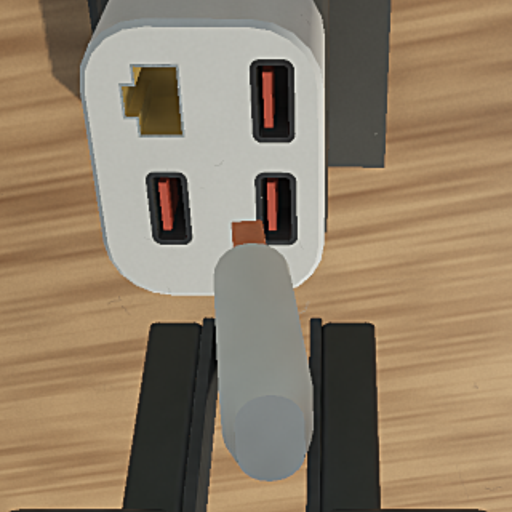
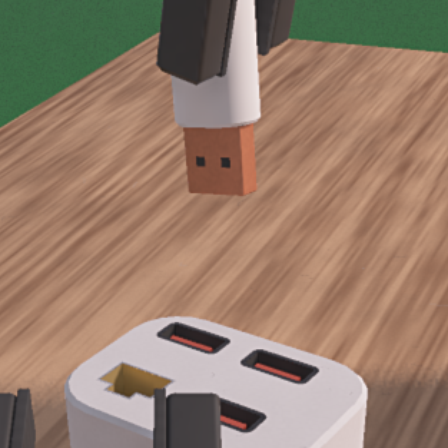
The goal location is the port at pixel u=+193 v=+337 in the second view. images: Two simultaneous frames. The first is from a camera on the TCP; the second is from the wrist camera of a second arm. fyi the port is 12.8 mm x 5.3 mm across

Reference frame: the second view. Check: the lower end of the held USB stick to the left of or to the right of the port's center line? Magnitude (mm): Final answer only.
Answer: 6 mm right

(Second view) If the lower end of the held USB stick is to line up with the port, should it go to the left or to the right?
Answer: Left

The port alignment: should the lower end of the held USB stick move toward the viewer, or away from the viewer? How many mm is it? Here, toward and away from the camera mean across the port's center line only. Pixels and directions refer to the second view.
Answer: 7 mm away

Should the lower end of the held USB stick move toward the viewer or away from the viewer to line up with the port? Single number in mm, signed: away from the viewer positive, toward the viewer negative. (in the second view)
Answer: +7

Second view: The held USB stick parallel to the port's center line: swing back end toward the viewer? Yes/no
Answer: Yes

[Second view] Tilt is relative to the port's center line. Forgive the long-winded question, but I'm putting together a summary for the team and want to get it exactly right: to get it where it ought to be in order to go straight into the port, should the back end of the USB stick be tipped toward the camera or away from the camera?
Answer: Toward

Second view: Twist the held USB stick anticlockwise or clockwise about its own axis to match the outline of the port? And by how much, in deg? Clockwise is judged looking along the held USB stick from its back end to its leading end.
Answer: 0°

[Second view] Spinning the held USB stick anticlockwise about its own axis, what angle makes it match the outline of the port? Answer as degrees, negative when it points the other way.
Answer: 0
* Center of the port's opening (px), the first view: (272, 102)
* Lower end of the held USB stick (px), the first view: (248, 258)
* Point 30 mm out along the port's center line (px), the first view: (263, 192)
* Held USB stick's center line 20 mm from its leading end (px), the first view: (256, 320)
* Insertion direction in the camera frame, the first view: [0.00, -0.64, 0.77]
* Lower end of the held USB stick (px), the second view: (222, 191)
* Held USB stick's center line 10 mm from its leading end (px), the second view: (218, 134)
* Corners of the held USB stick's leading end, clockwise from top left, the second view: (187, 193), (202, 187), (257, 190), (243, 196)
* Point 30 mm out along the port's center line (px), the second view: (189, 197)
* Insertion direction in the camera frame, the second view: [0.04, 0.81, 0.59]
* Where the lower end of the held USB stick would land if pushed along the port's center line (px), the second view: (223, 354)
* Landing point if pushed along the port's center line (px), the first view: (261, 150)
